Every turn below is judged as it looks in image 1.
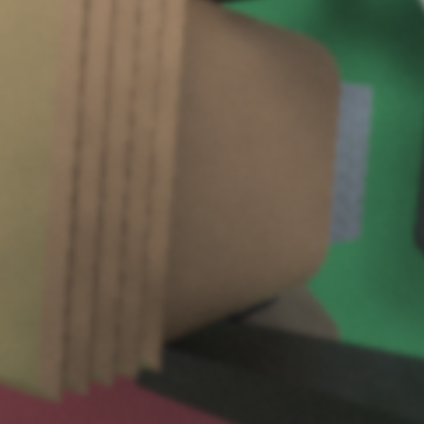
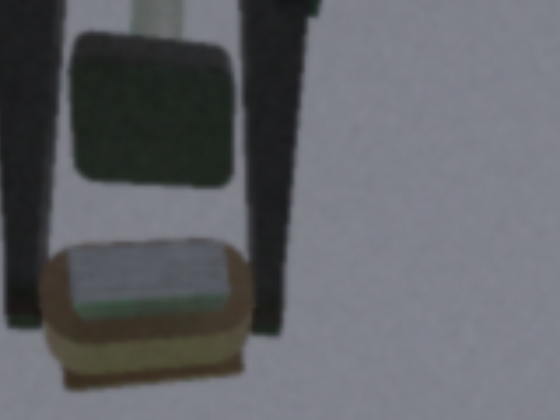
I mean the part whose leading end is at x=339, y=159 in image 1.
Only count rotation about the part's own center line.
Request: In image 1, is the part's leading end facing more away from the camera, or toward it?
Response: Away

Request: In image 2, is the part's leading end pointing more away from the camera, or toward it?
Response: Toward

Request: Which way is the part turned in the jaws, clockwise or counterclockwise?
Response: Clockwise

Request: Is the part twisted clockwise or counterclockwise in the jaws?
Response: Clockwise
